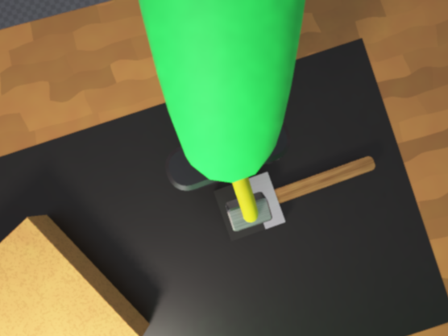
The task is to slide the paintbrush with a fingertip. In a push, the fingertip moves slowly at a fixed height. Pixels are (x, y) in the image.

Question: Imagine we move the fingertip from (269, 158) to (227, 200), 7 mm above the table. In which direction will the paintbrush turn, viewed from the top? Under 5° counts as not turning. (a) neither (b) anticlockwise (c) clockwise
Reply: b
